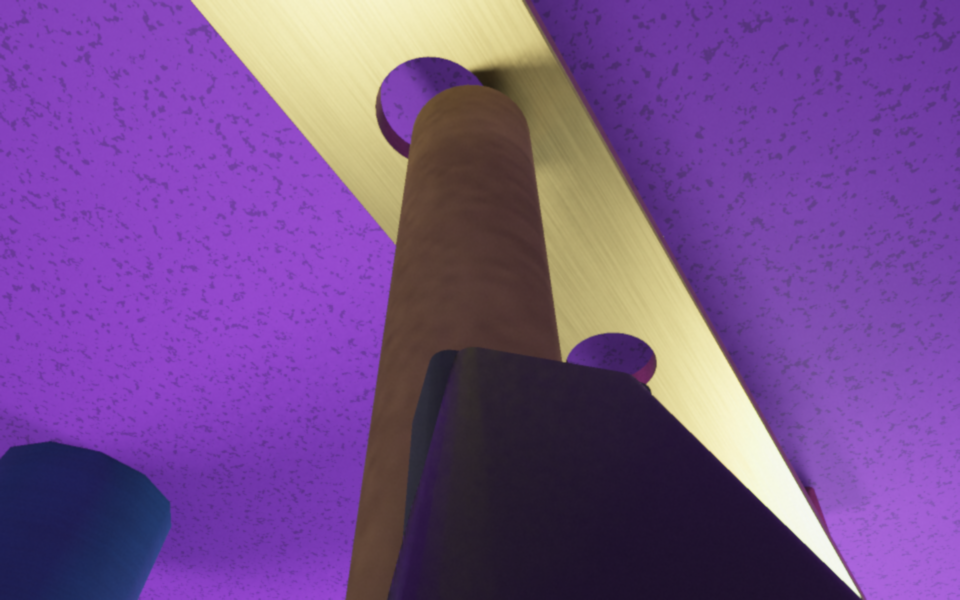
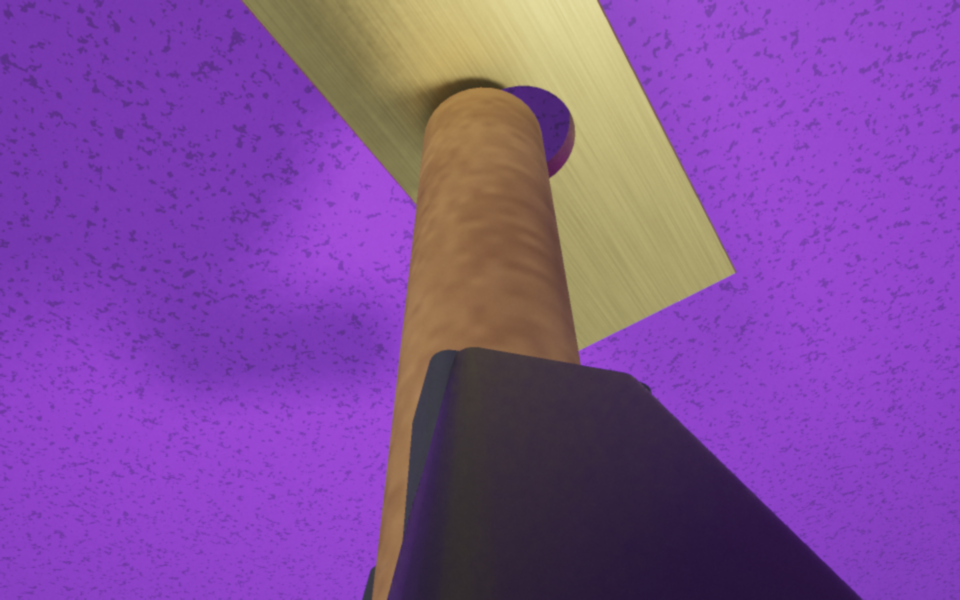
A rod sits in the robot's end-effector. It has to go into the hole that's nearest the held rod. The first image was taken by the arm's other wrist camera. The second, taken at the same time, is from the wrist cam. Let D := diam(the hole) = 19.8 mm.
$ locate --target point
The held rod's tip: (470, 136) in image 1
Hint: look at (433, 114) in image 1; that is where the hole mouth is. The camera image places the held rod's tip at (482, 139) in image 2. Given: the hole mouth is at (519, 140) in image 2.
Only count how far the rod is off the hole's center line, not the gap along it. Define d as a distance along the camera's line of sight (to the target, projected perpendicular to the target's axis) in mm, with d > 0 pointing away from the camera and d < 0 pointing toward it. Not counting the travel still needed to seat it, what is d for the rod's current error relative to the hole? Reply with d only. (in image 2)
-3.7
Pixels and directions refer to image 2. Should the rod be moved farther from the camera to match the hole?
Yes
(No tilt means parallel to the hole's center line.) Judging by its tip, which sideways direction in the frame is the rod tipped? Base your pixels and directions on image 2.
Right
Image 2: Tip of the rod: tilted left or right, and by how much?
Right by 4°
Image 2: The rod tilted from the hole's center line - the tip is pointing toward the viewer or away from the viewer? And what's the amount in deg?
2 degrees away
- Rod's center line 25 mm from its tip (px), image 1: (470, 218)
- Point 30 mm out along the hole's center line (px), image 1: (406, 208)
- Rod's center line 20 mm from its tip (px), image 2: (484, 202)
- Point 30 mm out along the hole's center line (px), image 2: (546, 240)
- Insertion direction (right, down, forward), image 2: [-0.09, -0.65, 0.76]
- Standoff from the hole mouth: 3.3 mm
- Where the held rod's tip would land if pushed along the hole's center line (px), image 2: (481, 130)
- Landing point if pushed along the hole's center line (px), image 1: (472, 127)
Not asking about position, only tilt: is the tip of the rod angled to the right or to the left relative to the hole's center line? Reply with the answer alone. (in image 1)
Left
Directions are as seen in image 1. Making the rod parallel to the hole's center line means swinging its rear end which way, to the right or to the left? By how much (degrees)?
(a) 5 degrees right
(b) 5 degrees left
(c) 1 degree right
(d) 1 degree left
b
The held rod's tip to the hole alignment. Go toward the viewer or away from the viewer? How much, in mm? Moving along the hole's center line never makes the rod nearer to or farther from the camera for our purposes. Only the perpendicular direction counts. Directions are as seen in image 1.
0.6 mm toward
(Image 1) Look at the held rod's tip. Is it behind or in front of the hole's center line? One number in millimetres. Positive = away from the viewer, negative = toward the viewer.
0.6
